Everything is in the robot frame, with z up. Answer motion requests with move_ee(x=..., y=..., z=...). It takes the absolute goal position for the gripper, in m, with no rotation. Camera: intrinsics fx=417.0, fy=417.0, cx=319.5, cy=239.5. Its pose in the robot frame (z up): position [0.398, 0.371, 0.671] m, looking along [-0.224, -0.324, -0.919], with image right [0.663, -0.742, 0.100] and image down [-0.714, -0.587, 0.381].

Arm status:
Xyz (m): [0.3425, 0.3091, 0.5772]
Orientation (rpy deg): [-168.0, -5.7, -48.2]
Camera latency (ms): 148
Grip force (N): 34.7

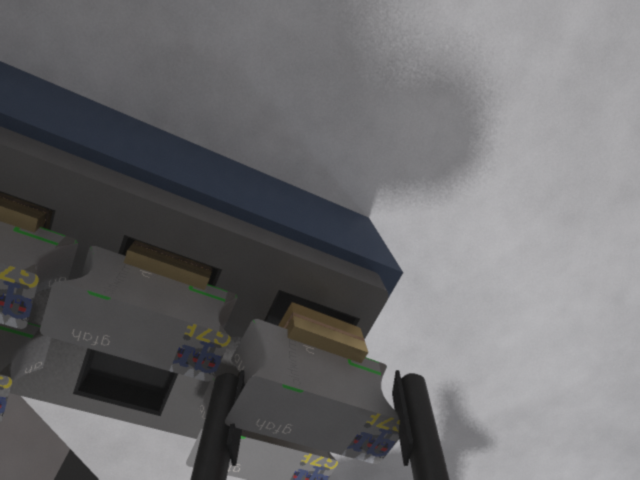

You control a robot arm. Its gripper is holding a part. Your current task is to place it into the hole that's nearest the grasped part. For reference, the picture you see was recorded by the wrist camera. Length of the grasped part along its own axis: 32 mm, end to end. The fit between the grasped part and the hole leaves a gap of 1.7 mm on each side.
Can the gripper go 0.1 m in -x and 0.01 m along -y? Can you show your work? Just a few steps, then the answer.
Now at [0.3425, 0.3091, 0.5772]
Move by [-0.1000, -0.0100, 0.0000]
x: 0.3425 - 0.1000 = 0.2425
y: 0.3091 - 0.0100 = 0.2991
z: 0.5772 + 0.0000 = 0.5772
=> move_ee(x=0.2425, y=0.2991, z=0.5772)
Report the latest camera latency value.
148 ms
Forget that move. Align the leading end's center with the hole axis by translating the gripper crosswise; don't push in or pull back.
move_ee(x=0.3385, y=0.3078, z=0.5772)
